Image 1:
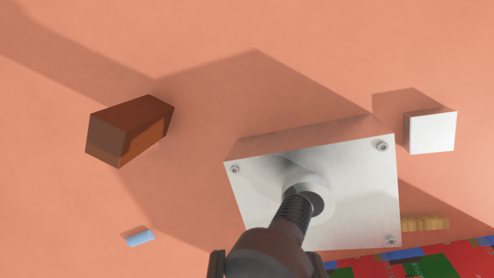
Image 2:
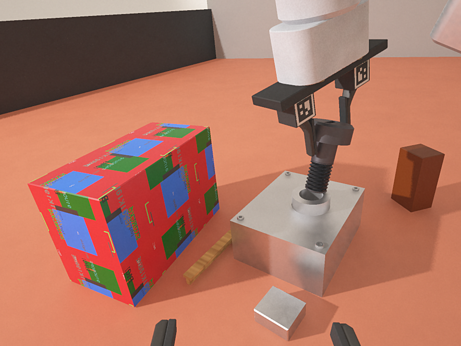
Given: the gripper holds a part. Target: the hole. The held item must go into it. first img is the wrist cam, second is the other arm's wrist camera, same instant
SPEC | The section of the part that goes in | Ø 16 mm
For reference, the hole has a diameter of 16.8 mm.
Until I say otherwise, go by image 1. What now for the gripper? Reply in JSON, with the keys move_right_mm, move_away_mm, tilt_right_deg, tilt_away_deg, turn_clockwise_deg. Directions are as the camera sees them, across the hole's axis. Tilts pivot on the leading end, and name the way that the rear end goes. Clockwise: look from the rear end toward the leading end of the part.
{"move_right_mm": 4.6, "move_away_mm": 0.9, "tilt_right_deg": 15, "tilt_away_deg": 3, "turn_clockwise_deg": 0}

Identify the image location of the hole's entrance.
[307, 204]

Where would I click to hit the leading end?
[298, 205]

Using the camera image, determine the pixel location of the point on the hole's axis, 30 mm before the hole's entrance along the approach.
[311, 252]

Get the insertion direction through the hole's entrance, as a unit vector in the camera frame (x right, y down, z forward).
[0.19, -0.37, 0.91]

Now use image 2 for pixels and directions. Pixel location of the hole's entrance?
[310, 194]

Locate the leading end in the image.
[315, 189]

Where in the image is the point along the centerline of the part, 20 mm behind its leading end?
[321, 163]

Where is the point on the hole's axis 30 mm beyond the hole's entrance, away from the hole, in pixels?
[312, 156]

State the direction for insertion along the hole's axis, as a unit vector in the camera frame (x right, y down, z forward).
[0.08, 0.89, 0.46]

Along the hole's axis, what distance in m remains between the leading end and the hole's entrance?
0.0021 m

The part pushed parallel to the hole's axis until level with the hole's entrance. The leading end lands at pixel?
[315, 192]

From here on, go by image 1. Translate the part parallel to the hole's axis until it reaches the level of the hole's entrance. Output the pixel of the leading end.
[298, 203]
